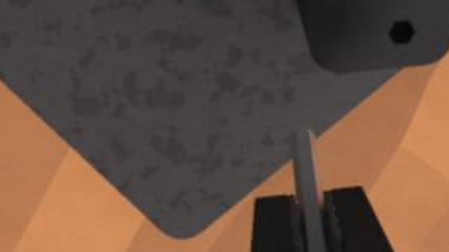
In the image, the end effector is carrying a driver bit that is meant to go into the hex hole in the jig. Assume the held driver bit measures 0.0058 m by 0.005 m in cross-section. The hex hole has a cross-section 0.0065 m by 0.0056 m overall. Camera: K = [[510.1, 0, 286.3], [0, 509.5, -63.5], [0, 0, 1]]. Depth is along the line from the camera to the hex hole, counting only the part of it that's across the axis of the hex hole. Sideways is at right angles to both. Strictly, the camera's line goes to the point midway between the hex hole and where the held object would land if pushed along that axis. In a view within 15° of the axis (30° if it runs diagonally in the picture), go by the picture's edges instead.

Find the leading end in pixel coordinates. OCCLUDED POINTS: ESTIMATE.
(302, 135)
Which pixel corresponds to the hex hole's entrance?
(402, 33)
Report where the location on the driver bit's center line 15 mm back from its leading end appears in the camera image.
(308, 185)
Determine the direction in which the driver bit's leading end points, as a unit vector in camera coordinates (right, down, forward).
[-0.05, -0.33, 0.94]
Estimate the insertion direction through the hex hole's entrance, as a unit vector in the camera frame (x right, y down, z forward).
[-0.07, -0.17, 0.98]
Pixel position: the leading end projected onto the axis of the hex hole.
(406, 37)
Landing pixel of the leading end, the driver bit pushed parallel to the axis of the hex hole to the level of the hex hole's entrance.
(301, 129)
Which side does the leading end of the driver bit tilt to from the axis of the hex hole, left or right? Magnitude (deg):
4° right
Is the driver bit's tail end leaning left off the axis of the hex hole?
yes
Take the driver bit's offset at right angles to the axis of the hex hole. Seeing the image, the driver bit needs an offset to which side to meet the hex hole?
The right
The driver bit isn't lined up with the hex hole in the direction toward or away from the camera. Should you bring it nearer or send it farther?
Nearer
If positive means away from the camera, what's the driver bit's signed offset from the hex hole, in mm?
+12.6 mm
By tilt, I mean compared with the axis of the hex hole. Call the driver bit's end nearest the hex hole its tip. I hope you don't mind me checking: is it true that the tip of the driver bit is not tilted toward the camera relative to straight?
No
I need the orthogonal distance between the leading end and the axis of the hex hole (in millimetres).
33.7
